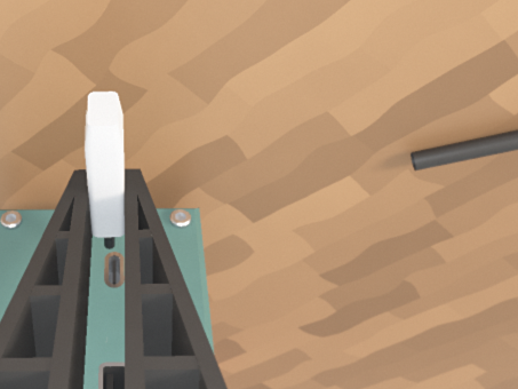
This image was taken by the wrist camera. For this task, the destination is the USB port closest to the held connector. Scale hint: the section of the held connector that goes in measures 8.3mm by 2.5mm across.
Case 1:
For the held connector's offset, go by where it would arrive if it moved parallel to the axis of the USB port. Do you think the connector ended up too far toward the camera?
No
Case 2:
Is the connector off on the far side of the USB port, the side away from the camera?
Yes
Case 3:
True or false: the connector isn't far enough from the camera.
False
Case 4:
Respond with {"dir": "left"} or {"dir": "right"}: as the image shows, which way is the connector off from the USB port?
{"dir": "left"}
